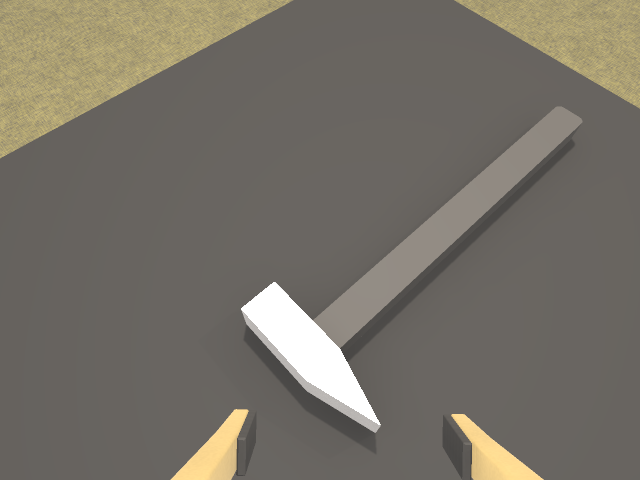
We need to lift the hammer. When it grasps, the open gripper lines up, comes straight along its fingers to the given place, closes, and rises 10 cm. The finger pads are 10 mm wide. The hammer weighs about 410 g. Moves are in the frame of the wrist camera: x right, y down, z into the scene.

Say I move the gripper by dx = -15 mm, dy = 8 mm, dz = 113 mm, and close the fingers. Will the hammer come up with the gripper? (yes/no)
yes
